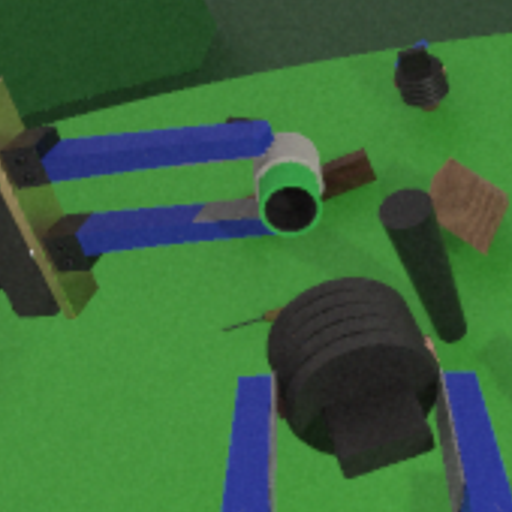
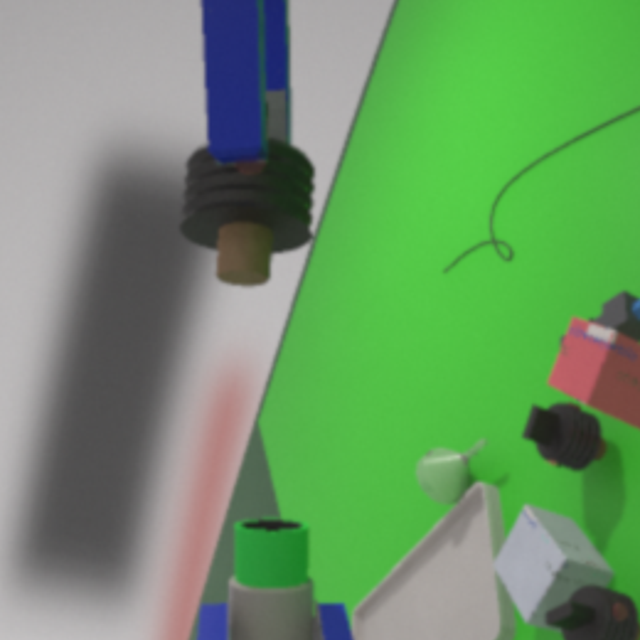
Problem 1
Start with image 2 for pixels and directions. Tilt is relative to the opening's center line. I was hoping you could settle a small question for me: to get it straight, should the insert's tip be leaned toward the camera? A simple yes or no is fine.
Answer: No
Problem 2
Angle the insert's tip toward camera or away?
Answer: away
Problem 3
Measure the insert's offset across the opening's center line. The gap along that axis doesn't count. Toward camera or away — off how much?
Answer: 7.2 mm away from the camera.
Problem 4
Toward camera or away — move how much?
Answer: 7.2 mm toward the camera.
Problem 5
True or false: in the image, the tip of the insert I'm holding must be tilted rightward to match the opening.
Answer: True
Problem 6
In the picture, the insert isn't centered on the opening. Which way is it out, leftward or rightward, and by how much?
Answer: Leftward, 7.2 mm
